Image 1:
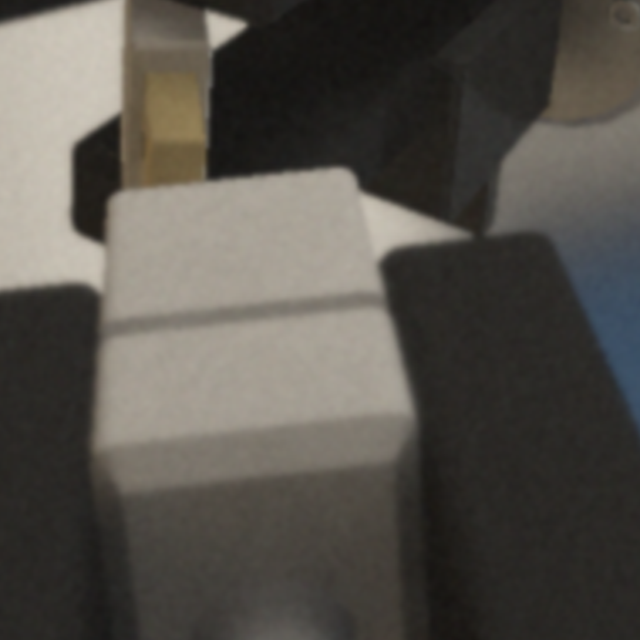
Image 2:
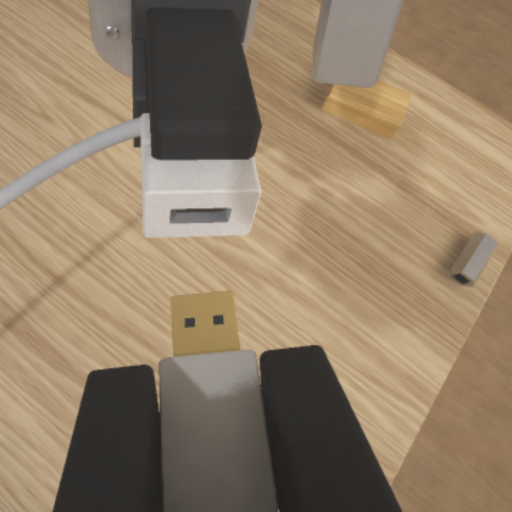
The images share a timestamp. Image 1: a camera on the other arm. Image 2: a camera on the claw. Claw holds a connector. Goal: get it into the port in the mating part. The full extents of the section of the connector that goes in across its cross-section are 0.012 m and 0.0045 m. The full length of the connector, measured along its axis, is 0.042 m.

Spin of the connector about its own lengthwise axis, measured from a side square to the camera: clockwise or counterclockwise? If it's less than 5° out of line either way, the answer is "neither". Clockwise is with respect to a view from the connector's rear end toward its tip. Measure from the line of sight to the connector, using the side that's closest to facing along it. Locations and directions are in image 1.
Counterclockwise

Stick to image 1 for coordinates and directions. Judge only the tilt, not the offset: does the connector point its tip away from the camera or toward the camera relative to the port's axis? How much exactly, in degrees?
Toward, 0.7°

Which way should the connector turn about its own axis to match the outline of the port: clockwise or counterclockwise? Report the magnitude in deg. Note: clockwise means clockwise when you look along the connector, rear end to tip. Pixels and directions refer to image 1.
Clockwise, 7.7°

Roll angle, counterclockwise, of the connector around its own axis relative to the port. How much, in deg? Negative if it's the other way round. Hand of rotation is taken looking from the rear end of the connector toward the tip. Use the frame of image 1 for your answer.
7.7

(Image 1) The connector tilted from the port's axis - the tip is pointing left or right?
Right

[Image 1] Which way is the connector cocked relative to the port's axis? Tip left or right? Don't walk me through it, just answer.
Right

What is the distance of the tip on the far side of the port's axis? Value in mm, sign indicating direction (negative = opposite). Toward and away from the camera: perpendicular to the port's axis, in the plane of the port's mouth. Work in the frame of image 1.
0.9

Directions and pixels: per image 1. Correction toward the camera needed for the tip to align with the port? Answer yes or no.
Yes

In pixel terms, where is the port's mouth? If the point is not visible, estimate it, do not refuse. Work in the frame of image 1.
x=244, y=332

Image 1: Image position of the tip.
x=173, y=211

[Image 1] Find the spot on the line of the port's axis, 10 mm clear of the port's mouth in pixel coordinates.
x=236, y=243

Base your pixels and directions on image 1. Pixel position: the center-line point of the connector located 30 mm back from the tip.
x=159, y=42

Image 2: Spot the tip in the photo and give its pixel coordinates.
x=202, y=297

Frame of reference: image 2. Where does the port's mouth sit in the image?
x=200, y=215

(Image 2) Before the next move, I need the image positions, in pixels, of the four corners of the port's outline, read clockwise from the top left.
x=170, y=209, x=231, y=207, x=228, y=222, x=169, y=223

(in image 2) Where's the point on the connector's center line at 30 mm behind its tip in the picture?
x=217, y=473

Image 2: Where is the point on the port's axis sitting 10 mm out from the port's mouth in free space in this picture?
x=205, y=257

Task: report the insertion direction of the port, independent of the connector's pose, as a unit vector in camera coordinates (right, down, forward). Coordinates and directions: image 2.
[-0.10, -0.77, 0.63]

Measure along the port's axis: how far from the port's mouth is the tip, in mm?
16.2 mm

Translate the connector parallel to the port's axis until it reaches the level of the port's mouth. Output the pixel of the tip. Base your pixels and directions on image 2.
x=194, y=228

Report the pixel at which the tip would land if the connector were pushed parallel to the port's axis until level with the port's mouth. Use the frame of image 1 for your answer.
x=176, y=349

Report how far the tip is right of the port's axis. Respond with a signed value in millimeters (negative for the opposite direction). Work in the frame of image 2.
-1.4
